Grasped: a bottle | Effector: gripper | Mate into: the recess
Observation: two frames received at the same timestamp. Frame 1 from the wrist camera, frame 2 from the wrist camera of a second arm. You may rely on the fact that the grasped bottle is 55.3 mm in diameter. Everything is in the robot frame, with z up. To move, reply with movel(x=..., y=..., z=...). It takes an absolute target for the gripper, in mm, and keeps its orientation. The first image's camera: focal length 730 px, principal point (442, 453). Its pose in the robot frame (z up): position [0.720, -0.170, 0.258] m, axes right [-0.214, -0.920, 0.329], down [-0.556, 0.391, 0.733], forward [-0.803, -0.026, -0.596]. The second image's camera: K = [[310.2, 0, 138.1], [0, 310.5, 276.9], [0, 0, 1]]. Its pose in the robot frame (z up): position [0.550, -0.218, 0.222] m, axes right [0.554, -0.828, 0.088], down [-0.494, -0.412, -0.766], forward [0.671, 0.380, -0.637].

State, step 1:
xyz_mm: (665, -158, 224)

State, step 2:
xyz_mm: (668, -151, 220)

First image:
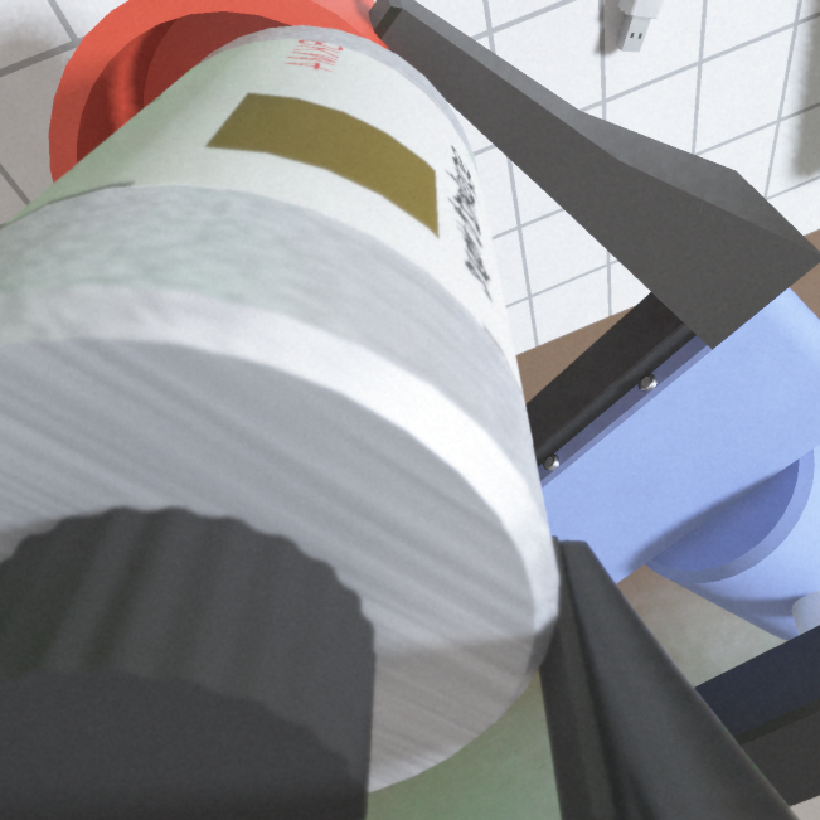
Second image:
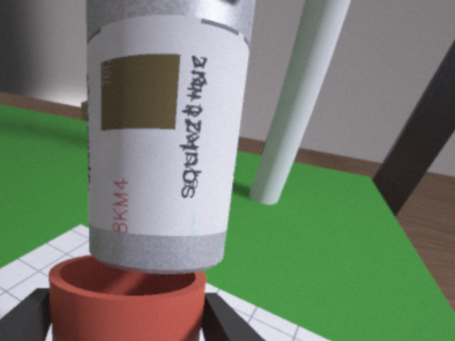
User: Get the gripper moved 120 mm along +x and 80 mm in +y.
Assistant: movel(x=788, y=-71, z=220)
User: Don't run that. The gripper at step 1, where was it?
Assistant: (665, -158, 224)
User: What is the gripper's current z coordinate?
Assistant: 220 mm
